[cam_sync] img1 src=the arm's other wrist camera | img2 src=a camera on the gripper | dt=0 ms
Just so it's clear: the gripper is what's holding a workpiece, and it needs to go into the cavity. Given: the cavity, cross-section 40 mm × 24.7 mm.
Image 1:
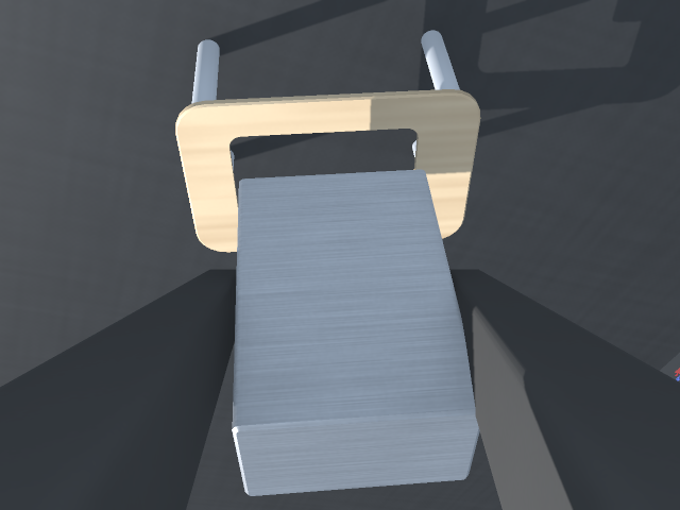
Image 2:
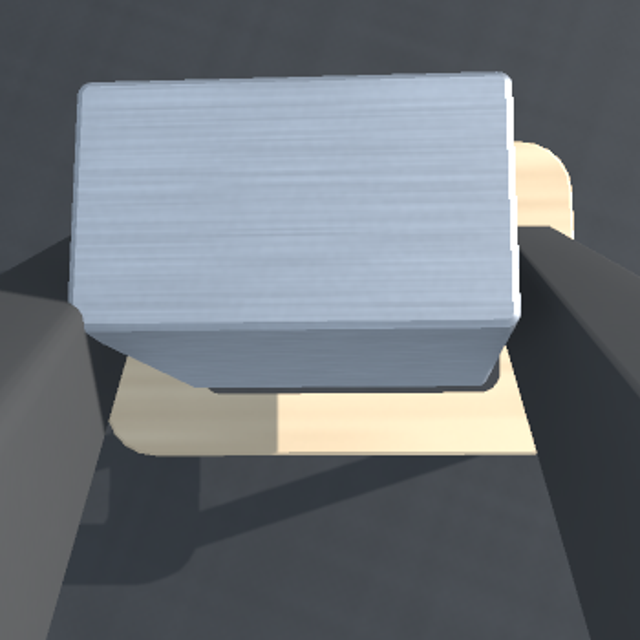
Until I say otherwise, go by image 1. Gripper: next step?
Shift the workpiece 1.9 mm away from the viewer. Then guide it straight in.
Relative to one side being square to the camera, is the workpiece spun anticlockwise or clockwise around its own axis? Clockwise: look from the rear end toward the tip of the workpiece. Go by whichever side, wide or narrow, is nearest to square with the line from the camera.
Clockwise
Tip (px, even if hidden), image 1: (333, 212)
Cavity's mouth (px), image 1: (325, 177)
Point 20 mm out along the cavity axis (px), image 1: (331, 241)
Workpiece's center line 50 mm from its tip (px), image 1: (355, 425)
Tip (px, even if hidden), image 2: (336, 300)
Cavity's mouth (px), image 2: (348, 301)
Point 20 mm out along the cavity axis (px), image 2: (339, 276)
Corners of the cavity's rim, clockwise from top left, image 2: (204, 215), (495, 210), (501, 392), (200, 394)
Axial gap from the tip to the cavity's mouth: 13.4 mm
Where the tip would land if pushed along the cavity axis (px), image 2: (343, 315)
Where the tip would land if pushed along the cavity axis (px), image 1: (328, 170)
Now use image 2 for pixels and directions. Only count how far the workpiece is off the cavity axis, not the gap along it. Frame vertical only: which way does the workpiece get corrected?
Toward the top
